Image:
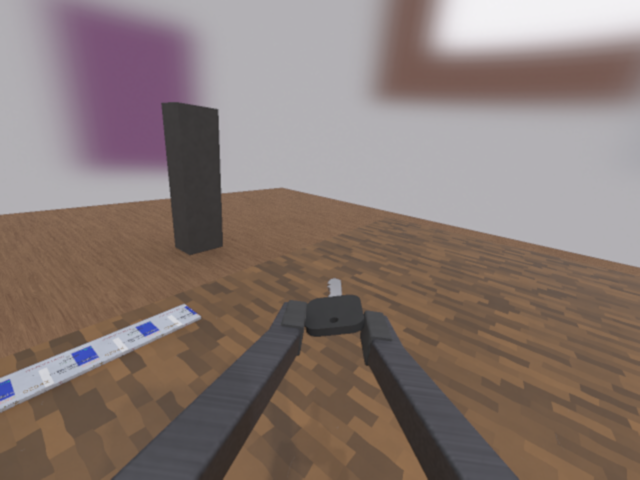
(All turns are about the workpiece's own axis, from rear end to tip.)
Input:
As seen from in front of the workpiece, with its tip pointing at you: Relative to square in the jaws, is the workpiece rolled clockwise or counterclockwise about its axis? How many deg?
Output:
Clockwise, 16°
